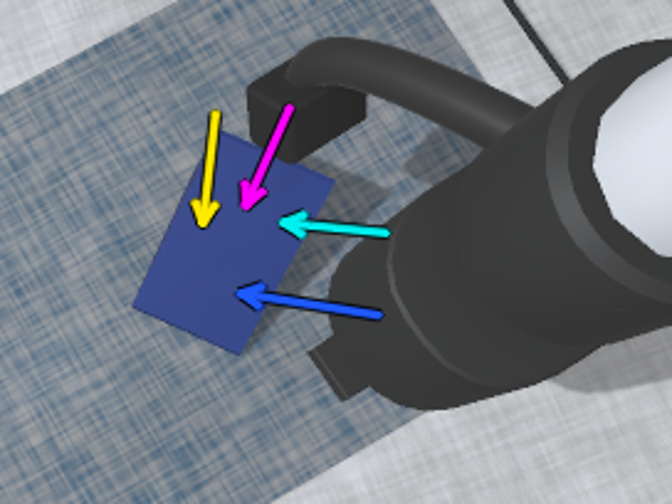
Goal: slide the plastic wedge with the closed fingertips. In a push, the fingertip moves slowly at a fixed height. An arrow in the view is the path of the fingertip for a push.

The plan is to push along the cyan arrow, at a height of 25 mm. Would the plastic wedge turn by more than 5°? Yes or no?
No
